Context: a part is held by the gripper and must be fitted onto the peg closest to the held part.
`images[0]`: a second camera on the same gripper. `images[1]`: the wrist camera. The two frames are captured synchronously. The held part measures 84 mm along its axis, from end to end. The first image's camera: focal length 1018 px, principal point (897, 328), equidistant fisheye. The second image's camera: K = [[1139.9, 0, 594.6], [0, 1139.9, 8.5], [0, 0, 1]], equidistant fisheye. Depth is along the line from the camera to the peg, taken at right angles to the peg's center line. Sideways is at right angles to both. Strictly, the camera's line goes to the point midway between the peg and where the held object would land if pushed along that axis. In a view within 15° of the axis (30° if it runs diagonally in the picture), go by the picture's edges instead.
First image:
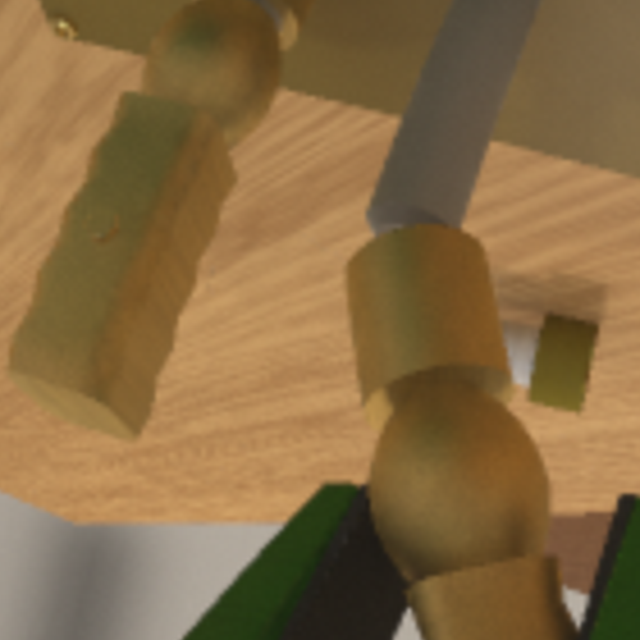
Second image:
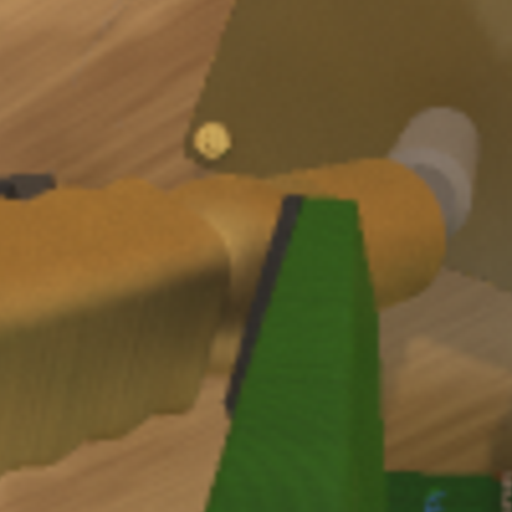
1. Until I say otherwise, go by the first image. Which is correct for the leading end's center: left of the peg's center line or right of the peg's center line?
right
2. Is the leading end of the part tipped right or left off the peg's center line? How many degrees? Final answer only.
left, 23°
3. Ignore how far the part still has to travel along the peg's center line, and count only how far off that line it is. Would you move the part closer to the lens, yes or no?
No
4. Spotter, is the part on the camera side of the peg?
Yes
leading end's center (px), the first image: (415, 267)
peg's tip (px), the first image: (406, 241)
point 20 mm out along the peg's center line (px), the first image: (364, 378)
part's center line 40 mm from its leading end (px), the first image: (476, 564)
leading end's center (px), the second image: (382, 230)
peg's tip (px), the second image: (420, 199)
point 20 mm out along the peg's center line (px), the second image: (407, 233)
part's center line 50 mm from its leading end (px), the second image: (103, 309)
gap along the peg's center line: 5.4 mm
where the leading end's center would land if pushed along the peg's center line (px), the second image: (387, 221)
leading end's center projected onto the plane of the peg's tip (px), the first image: (426, 231)
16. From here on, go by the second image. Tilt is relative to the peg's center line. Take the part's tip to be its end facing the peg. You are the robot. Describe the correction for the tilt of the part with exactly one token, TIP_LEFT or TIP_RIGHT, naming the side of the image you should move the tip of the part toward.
TIP_LEFT
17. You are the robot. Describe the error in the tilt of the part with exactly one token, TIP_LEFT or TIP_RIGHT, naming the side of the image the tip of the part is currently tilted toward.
TIP_RIGHT
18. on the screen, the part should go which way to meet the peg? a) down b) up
b
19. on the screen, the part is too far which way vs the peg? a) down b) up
a
